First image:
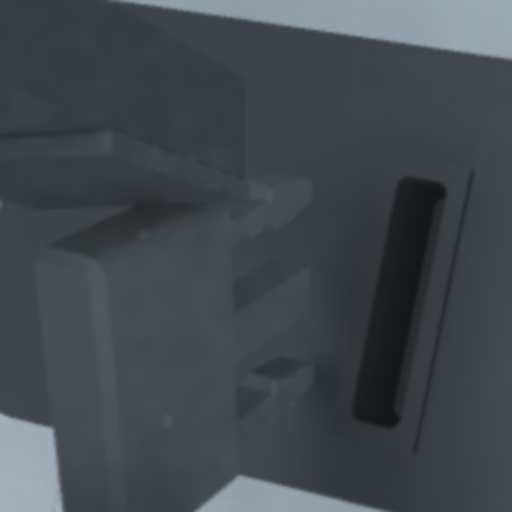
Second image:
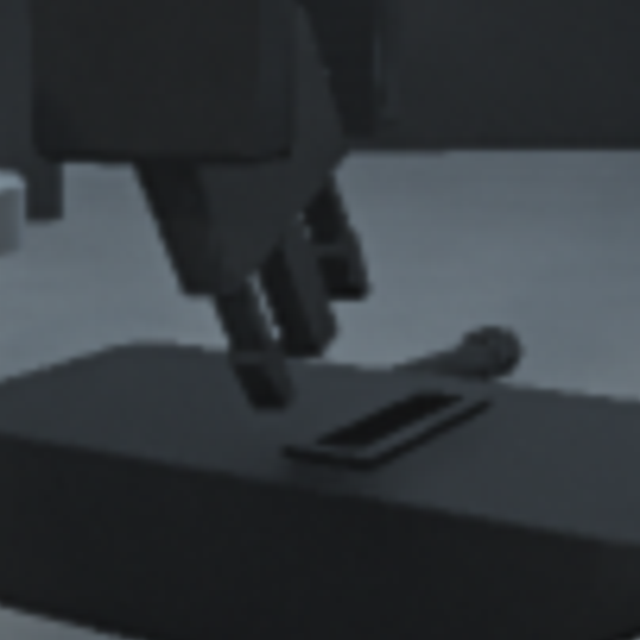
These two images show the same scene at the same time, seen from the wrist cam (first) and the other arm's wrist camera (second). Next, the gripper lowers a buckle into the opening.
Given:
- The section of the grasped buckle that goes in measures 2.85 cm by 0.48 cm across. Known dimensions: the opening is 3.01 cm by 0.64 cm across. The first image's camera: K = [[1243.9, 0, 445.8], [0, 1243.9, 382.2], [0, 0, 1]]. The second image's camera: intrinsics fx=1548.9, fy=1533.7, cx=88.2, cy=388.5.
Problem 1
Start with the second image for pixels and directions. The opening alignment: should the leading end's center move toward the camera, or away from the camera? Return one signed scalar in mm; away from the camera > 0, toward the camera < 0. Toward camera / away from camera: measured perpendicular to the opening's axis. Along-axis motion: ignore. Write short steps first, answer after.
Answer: The second image: leading end at (314, 347), opening at (392, 418)
The first image: leading end at (294, 282), opening at (398, 302)
Let g be the gap along the axis, d the offset away from the second image's camera, and s the offset to the right in the second image
s ≈ -9.5 mm
In the second image it looks 8.4 mm out along the axis: 0.97 g + 0.25 d + 0.01 s = 8.4
In the first image it looks 0.3 mm across the axis (down is positive): -0.89 d - 0.45 s = 0.3
Solving: g = 7.6 mm, d = 4.5 mm
Final answer: -4.5

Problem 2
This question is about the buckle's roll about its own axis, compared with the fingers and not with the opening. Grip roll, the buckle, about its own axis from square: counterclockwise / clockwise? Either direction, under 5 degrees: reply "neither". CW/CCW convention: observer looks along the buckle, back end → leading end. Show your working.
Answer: Across its leading end, its midline runs from (296, 347) to (331, 347)
Square in the fingers, that would run from (295, 350) to (333, 345)
So it's rolled about 14° clockwise
Final answer: Clockwise

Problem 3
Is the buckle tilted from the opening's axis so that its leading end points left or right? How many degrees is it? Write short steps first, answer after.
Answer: Leading end at (314, 347)
20 mm back along its center line: (265, 207)
If it were straight, that would be at (316, 184)
The difference has a component of 49.0 px left
At about 8.63 px/mm, that's 49.0 / 8.63 = 5.7 mm
Its back end leans asin(5.7 / 20) = 17° that way, so its leading end points right
Final answer: Right, 17 degrees

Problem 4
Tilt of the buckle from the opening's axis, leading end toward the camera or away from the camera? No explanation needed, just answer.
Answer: Away

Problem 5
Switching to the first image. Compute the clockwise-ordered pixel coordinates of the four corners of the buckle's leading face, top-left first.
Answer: (274, 172), (312, 179), (313, 385), (278, 376)

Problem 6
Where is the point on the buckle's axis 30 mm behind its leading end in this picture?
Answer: (134, 386)

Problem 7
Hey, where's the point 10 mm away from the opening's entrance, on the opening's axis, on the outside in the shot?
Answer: (372, 297)

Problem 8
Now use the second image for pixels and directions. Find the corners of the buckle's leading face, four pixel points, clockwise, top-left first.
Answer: (338, 289), (372, 289), (287, 411), (251, 410)

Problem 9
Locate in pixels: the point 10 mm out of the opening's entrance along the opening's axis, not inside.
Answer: (395, 336)

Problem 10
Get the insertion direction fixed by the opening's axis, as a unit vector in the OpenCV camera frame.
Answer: [0.02, 0.97, 0.23]

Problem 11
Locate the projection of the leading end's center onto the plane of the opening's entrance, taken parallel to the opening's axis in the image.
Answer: (313, 407)

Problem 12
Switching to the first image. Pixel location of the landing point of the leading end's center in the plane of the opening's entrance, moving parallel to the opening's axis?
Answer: (317, 287)
